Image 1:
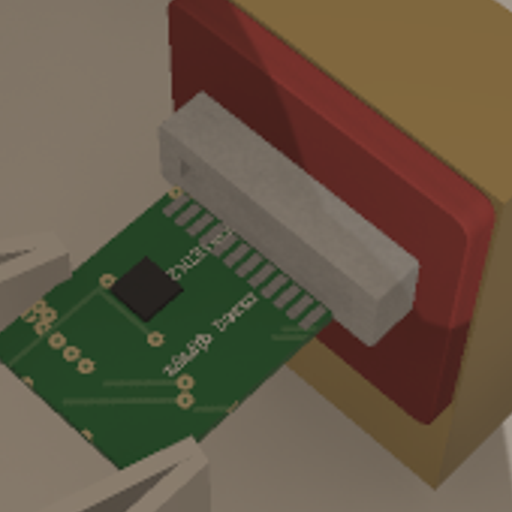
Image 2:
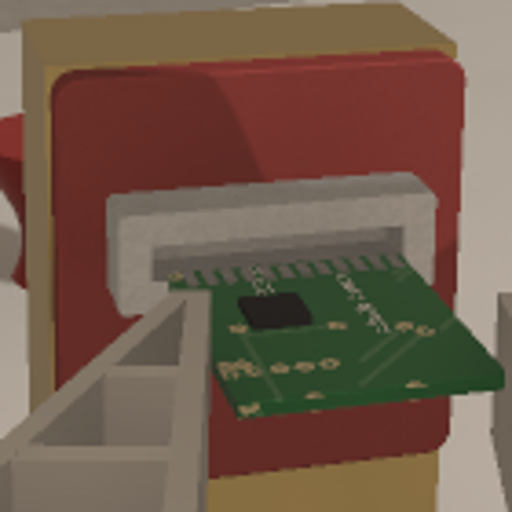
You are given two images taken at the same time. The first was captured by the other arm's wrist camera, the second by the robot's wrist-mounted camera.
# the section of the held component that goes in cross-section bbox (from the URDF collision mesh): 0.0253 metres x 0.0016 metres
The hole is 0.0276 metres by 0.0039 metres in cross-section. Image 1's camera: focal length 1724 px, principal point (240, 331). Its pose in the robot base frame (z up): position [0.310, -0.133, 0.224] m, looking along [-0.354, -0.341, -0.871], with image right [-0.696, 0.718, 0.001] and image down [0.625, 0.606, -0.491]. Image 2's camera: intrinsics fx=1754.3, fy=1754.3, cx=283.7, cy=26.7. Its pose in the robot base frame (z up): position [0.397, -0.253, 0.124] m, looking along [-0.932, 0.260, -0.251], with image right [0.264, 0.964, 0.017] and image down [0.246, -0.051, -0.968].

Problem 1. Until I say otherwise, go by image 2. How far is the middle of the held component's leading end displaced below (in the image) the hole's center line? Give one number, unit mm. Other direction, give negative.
1
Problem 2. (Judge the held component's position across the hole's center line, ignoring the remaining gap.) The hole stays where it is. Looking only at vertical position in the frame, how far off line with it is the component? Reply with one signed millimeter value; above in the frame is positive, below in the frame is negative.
-1 mm
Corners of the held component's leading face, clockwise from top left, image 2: (167, 273), (399, 252), (399, 266), (167, 287)
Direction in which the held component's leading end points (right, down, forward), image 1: [0.70, -0.62, 0.36]
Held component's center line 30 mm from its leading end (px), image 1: (65, 415)
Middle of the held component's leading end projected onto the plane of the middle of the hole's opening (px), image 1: (264, 241)
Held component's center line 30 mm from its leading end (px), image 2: (374, 395)
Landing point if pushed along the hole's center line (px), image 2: (281, 263)
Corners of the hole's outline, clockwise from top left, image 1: (179, 158), (352, 298), (350, 315), (180, 176)
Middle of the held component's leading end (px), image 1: (253, 250)
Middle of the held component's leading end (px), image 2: (285, 269)
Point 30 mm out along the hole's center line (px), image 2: (368, 375)
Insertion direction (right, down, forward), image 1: [0.70, -0.63, 0.35]
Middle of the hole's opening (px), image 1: (264, 235)
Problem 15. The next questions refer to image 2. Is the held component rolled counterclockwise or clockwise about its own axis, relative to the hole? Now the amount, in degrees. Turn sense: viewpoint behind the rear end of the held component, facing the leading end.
0 degrees
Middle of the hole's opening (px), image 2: (280, 253)
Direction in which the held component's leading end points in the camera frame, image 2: [-0.26, -0.24, 0.93]
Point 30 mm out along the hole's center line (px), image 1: (76, 400)
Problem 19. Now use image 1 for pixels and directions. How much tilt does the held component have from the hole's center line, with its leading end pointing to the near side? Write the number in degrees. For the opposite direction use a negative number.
0
